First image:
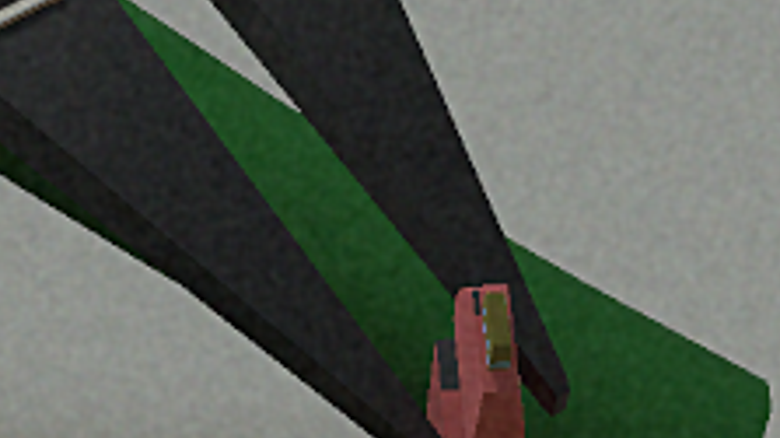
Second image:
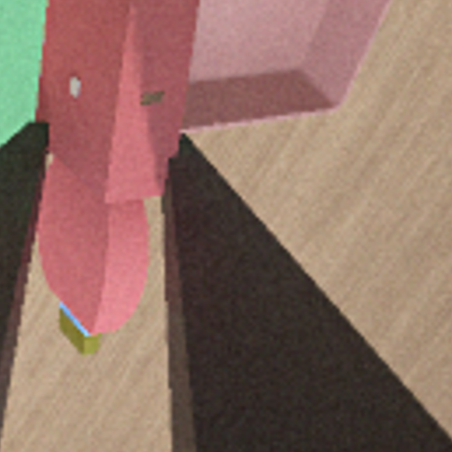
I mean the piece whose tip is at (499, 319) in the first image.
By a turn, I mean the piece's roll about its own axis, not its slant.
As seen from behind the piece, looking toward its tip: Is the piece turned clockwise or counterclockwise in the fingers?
Counterclockwise
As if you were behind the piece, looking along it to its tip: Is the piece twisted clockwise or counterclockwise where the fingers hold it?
Counterclockwise
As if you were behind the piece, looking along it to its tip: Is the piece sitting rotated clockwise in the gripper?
No
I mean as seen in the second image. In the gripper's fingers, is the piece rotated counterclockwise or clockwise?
Counterclockwise
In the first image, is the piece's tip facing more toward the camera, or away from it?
Toward
